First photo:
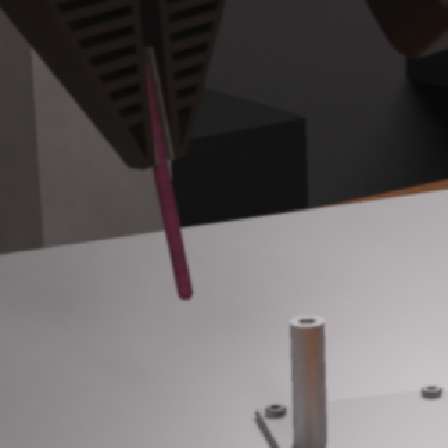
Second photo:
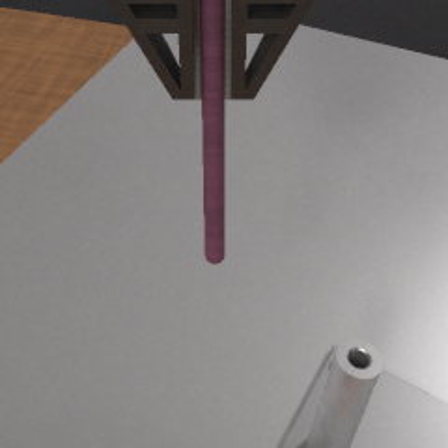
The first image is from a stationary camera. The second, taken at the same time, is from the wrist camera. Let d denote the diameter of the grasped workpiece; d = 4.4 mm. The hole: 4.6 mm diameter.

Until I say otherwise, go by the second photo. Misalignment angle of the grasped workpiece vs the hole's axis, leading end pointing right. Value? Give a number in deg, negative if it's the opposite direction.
7

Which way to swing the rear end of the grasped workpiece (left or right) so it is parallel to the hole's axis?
Right

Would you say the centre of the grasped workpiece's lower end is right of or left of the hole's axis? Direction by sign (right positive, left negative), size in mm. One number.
-35
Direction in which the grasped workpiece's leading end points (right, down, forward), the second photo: [0.00, 0.86, 0.51]
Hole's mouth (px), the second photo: (359, 358)
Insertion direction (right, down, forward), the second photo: [-0.10, 0.80, 0.59]
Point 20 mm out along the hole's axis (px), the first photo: (305, 254)

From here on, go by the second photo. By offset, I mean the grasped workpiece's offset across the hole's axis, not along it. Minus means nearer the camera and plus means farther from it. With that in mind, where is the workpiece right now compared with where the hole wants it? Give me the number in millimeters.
+6 mm

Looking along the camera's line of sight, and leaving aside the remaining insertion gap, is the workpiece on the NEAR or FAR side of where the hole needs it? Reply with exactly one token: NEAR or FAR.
FAR
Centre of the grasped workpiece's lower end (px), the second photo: (214, 261)
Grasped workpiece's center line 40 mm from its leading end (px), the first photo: (159, 163)
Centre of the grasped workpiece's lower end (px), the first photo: (186, 300)
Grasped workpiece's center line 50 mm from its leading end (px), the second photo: (212, 44)

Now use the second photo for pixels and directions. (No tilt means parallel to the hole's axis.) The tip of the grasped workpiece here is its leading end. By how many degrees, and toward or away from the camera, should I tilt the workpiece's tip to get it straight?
4 degrees, away from the camera.

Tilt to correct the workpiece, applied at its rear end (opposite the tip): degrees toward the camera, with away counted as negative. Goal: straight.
4°
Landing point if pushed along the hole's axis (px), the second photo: (210, 296)
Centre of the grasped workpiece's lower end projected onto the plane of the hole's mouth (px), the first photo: (188, 337)
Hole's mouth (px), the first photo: (307, 321)
